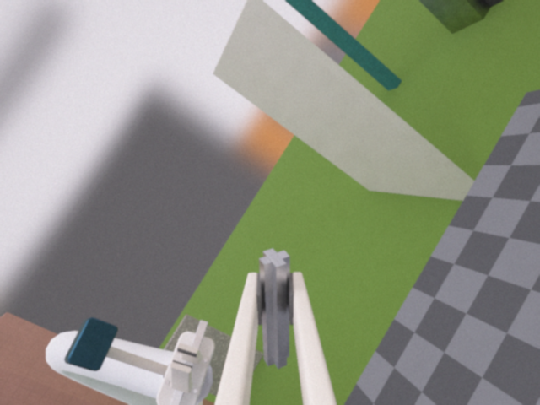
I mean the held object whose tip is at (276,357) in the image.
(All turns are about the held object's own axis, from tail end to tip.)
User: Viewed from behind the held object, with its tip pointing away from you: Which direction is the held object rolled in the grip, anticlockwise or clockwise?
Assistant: anticlockwise
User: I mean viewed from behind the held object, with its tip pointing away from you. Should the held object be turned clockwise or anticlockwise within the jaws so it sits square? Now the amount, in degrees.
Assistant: clockwise, 28 deg
